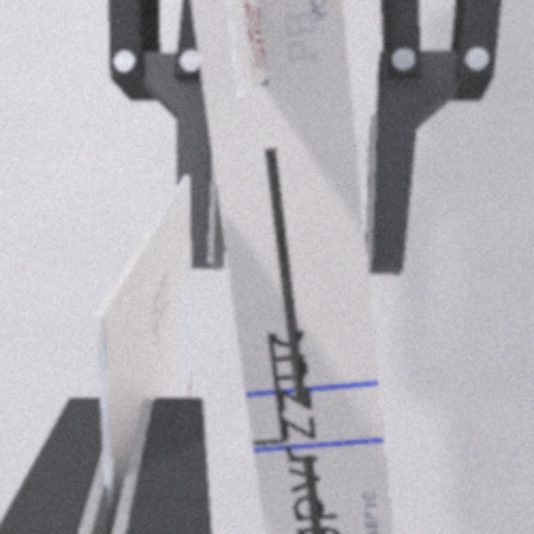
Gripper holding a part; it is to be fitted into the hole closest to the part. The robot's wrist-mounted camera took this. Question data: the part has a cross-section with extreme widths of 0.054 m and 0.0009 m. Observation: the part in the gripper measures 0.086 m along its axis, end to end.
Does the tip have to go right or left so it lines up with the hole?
Right
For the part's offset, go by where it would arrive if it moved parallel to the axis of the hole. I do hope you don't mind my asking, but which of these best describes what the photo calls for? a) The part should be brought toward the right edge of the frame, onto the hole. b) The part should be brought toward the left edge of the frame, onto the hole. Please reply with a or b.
a
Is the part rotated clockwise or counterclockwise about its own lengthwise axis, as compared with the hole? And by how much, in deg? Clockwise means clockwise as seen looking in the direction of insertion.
7.6° clockwise
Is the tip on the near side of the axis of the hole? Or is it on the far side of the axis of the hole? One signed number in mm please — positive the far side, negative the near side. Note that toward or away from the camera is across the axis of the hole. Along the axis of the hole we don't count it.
+8.7
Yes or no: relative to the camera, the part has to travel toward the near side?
Yes
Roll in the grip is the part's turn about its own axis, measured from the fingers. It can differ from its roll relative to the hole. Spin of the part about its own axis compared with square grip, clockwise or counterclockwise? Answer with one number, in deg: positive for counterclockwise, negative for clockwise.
0.0
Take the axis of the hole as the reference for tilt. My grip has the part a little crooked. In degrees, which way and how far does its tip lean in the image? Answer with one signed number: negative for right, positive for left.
2.2°
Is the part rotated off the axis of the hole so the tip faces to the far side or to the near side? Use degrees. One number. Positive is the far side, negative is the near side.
-0.6
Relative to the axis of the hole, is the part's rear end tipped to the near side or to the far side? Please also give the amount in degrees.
0.6° to the far side
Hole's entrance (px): (286,280)
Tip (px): (189,307)
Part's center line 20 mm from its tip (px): (178,341)
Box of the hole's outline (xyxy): [264, 147, 306, 403]
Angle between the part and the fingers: 3.3°
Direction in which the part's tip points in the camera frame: [0.08, -0.31, 0.95]
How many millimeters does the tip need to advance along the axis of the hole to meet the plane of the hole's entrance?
Can't tell exactly when looking along the axis: roughly 1 to 21 mm. A look from the side would help.
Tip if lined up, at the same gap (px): (284,293)
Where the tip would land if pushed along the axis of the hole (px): (195,294)
